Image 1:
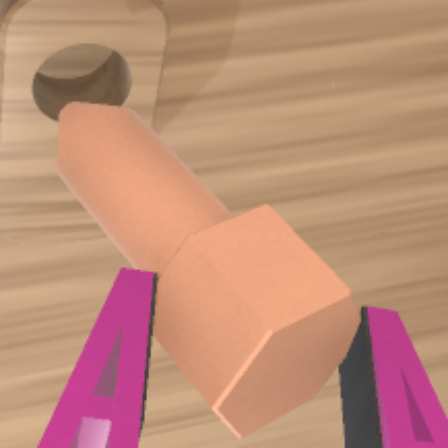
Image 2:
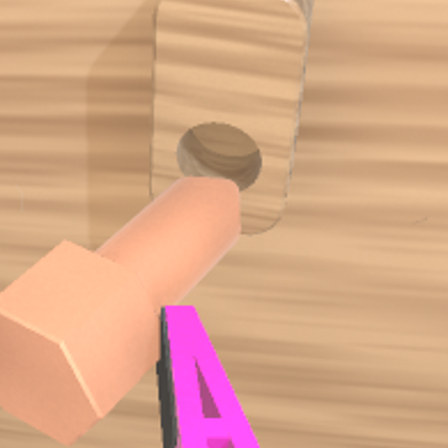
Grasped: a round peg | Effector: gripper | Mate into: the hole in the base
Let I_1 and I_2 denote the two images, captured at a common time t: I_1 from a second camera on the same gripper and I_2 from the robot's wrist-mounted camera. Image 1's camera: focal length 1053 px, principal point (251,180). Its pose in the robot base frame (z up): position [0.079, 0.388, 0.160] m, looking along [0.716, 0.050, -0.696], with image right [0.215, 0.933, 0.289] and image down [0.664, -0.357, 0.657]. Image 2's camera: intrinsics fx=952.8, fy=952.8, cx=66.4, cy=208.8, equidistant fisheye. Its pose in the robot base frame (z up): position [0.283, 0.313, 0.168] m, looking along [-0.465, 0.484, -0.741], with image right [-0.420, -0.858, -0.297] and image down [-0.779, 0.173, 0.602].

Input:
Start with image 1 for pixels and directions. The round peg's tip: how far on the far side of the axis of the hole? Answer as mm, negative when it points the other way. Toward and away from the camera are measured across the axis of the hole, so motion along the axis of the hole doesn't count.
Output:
-1.6
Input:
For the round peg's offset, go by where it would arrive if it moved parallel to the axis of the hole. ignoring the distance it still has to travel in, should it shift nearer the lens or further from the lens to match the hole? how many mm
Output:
further from the lens, 1.6 mm
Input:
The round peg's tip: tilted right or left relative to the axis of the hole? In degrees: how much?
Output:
19° left
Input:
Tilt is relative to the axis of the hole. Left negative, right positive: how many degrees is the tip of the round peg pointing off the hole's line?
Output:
-19°
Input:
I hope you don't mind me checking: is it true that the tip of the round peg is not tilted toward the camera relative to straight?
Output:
No
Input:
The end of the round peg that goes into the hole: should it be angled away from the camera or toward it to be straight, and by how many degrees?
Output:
Away from the camera, 7°
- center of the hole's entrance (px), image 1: (82,85)
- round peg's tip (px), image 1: (70,113)
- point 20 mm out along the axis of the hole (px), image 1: (105,160)
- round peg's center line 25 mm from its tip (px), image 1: (154,208)
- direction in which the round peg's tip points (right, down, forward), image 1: [-0.60, -0.61, 0.52]
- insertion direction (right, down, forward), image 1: [-0.29, -0.66, 0.70]
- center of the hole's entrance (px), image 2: (218,159)
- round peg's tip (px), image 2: (229,189)
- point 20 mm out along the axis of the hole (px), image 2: (199,221)
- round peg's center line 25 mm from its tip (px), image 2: (156,259)
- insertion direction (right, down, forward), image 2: [0.30, -0.60, 0.74]
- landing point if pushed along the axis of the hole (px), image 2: (236,164)
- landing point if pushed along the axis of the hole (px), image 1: (62,82)
